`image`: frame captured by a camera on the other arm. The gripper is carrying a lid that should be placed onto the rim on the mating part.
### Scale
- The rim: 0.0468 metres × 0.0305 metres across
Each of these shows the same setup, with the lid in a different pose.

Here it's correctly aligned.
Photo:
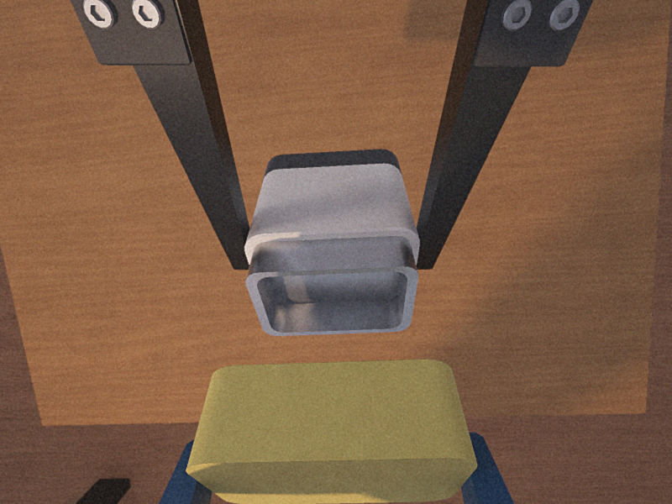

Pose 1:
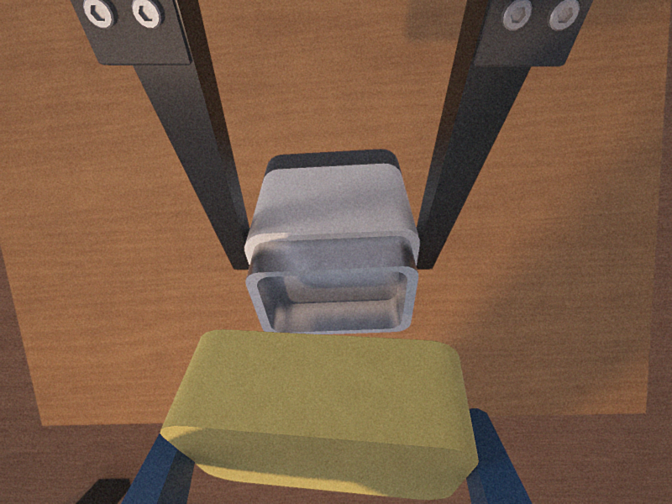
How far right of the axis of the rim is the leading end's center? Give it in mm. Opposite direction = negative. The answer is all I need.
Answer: -1.2

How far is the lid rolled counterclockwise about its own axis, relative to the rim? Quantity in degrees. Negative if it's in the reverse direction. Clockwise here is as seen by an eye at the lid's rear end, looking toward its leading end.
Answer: 0

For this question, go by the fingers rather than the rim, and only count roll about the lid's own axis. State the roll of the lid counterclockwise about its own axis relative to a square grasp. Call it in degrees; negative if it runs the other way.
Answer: -3

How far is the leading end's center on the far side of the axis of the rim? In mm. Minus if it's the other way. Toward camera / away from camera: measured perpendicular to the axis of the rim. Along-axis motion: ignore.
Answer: -8.7
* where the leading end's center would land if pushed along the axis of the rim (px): (329, 285)
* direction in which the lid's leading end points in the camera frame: [0.09, -0.69, 0.71]
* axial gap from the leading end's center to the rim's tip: 26.0 mm

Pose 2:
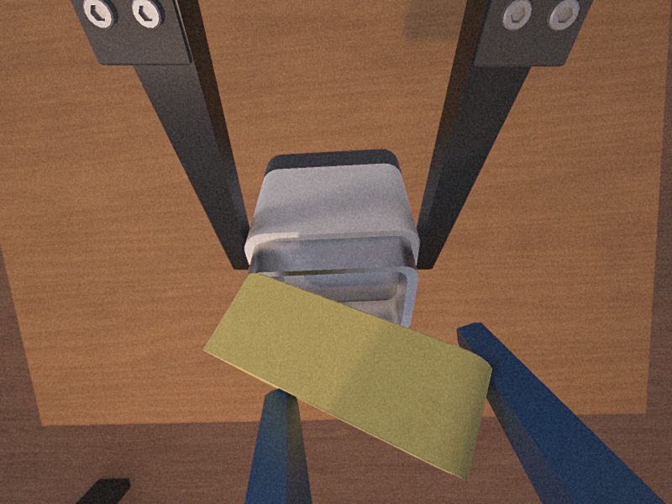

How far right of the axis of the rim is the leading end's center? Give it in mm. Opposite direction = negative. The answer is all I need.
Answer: 6.7

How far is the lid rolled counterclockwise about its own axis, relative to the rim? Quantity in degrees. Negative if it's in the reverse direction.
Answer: 2

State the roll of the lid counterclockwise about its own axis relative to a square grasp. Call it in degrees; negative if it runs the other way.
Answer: -4

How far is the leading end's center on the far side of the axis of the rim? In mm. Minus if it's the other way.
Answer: -13.3
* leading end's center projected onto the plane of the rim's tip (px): (357, 273)
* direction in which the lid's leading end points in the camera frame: [0.41, -0.82, 0.41]
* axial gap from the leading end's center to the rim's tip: 18.6 mm

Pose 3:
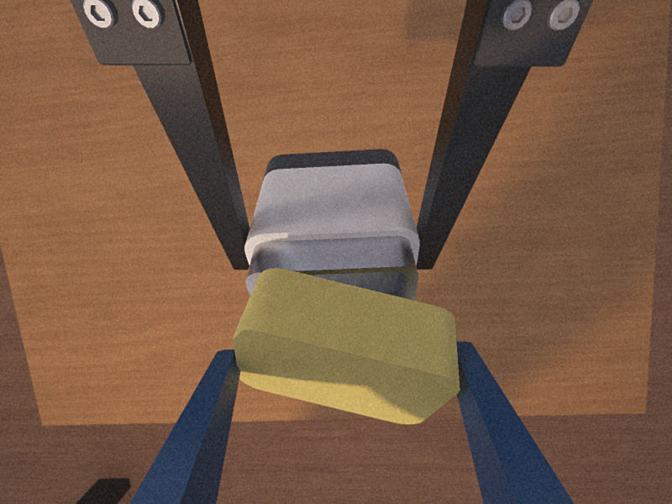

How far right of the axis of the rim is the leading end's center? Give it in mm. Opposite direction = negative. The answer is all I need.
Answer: 3.9

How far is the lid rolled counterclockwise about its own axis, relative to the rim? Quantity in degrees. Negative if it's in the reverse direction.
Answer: -13

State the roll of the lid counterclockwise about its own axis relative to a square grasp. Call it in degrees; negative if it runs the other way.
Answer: -13

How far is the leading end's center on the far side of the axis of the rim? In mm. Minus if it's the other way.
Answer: -0.4
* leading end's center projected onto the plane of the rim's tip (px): (347, 304)
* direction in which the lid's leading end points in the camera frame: [0.18, -0.72, 0.67]
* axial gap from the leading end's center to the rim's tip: 6.4 mm

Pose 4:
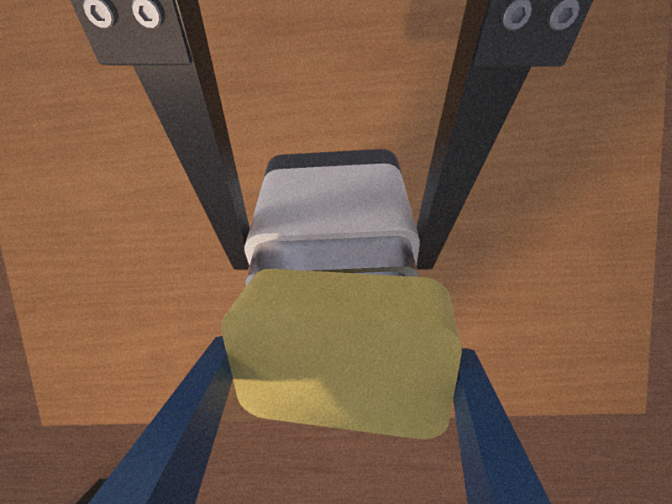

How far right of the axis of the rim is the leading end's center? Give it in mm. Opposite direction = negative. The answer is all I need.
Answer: 3.5

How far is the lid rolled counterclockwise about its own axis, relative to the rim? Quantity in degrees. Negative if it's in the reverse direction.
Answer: 0

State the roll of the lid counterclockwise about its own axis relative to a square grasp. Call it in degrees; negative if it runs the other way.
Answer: 0

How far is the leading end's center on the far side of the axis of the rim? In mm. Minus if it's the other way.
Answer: -2.2
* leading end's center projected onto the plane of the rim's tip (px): (345, 300)
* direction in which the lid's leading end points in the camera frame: [0.17, -0.46, 0.87]
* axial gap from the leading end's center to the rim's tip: 9.2 mm

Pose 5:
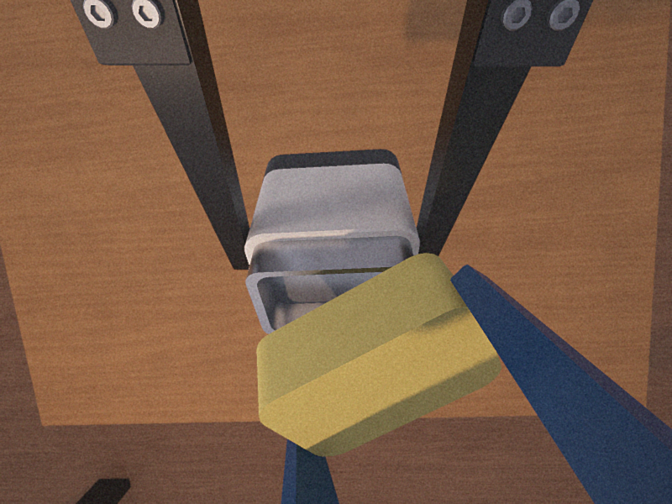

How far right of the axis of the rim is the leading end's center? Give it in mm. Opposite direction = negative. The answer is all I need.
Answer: 8.6

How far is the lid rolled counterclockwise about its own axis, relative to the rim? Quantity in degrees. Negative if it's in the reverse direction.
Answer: 24

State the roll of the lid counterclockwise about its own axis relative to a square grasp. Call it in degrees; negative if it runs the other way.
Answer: -25

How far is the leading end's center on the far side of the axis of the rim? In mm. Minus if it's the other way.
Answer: -2.1
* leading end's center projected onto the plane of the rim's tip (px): (363, 299)
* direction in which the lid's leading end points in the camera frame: [-0.21, -0.58, 0.78]
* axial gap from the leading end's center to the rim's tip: 11.3 mm

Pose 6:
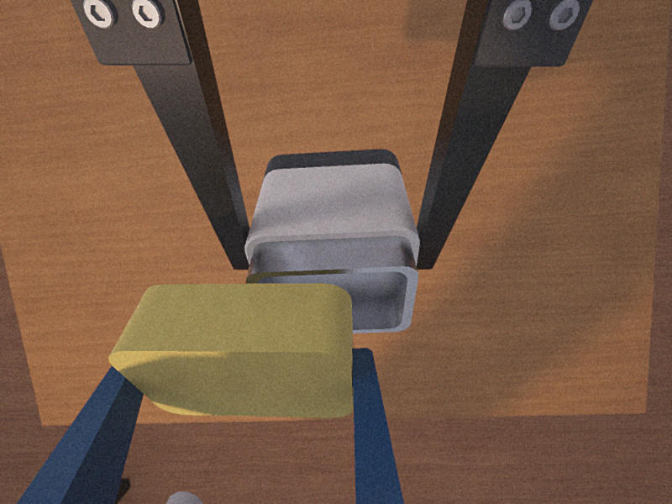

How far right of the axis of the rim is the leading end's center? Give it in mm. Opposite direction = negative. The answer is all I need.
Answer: -20.6

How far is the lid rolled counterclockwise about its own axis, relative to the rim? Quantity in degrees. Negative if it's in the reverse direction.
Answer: 0

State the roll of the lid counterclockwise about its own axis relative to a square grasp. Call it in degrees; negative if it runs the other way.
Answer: 0

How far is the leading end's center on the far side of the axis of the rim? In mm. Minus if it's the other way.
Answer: -0.5
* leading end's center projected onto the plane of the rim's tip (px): (262, 298)
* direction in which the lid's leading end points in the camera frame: [0.04, -0.70, 0.71]
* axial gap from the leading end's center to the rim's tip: 8.8 mm

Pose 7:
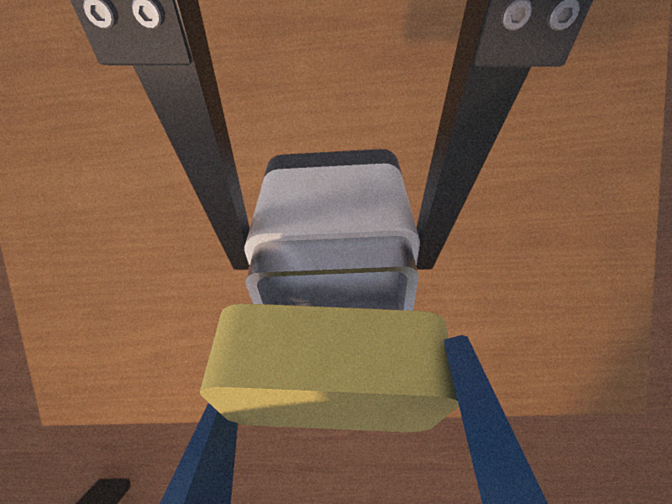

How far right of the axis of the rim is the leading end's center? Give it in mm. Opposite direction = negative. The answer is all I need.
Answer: -0.4

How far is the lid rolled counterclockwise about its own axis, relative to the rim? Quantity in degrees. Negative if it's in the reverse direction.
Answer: -5

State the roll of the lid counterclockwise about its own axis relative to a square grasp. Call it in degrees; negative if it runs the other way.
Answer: -29

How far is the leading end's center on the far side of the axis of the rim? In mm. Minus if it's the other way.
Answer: -4.3
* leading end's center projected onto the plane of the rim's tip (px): (332, 295)
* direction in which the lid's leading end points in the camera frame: [0.04, -0.79, 0.61]
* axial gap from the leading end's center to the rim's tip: 14.0 mm
